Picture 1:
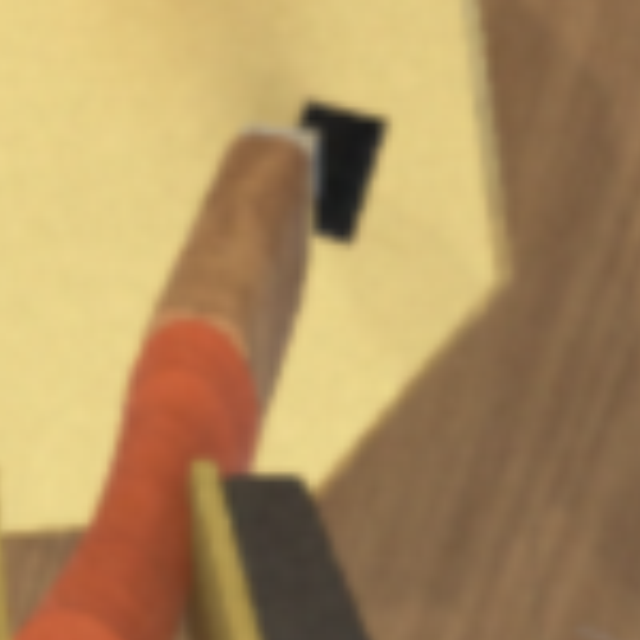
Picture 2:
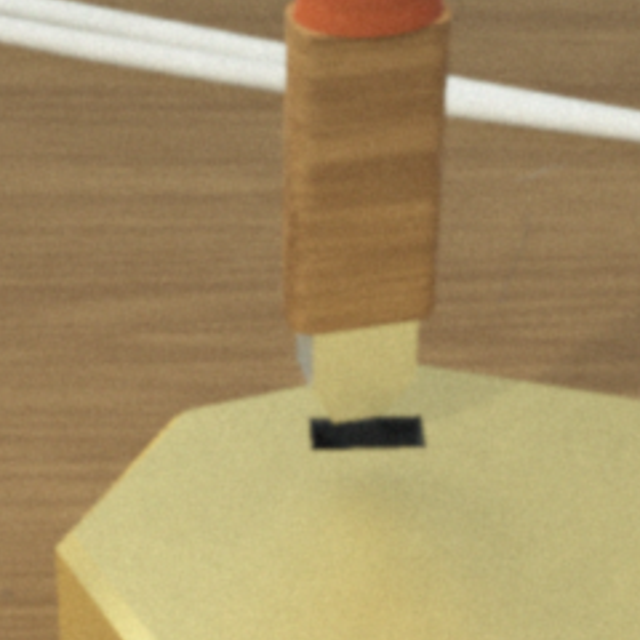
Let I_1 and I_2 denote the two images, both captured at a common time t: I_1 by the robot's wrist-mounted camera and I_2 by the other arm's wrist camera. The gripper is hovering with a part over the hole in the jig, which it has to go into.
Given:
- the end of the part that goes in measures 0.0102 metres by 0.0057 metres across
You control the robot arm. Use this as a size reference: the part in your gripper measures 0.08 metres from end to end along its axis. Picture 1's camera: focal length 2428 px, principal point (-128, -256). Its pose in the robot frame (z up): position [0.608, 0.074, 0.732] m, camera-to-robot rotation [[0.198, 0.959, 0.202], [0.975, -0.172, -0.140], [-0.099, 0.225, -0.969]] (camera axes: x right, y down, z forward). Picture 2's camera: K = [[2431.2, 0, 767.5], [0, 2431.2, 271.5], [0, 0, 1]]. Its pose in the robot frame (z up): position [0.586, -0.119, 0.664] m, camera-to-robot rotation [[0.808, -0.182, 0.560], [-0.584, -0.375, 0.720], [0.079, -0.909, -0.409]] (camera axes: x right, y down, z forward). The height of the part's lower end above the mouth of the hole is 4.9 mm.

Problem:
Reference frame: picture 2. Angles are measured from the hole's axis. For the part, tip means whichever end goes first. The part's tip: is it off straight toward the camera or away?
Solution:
Away, by 11°.
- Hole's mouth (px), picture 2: (367, 432)
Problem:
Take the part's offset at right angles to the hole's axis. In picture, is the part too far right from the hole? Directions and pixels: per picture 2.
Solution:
No
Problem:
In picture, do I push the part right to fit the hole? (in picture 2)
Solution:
Yes
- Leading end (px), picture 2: (354, 410)
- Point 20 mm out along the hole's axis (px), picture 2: (369, 252)
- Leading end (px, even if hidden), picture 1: (286, 167)
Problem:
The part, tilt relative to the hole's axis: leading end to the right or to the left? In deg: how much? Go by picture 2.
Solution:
1° left
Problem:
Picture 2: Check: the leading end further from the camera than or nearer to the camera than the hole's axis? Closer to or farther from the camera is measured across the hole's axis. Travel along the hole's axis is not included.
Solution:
Nearer
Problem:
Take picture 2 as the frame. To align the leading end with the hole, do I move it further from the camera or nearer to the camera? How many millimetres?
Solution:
4.3 mm further
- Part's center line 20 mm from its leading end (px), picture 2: (360, 245)
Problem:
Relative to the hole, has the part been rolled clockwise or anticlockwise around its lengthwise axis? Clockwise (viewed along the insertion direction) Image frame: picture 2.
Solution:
Anticlockwise
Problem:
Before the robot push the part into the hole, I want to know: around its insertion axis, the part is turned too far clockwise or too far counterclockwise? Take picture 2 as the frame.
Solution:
Too far counterclockwise
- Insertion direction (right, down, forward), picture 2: [-0.08, 0.91, 0.41]
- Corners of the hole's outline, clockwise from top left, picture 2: (312, 419), (417, 417), (422, 446), (315, 448)
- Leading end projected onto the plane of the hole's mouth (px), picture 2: (354, 453)
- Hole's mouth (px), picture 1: (329, 172)
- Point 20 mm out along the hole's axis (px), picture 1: (351, 281)
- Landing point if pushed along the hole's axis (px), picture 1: (282, 143)
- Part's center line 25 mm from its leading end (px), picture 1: (239, 291)
